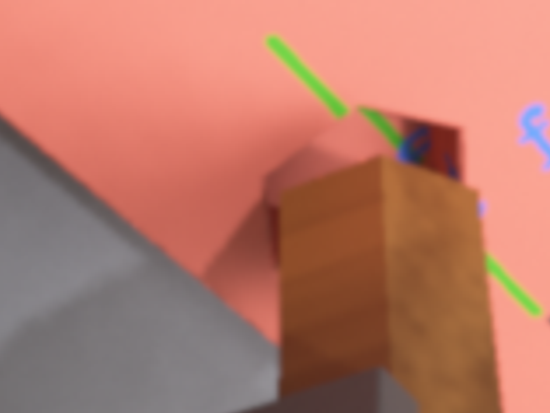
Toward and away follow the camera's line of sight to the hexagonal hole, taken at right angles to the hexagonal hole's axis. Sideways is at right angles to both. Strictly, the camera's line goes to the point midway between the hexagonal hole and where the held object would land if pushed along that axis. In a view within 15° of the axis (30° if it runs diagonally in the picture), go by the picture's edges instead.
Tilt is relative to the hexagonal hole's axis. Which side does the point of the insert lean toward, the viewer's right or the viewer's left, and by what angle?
The viewer's right, 18.2°

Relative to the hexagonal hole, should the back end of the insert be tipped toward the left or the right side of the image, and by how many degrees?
Toward the right side, 18.2 degrees

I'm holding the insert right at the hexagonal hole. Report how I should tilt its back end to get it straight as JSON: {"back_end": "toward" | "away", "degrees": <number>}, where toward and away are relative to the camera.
{"back_end": "toward", "degrees": 5.3}

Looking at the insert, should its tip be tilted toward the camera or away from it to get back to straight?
away

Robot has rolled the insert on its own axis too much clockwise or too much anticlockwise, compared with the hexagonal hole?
clockwise

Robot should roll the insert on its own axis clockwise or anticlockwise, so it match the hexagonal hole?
anticlockwise

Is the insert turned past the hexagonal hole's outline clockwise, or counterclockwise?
clockwise
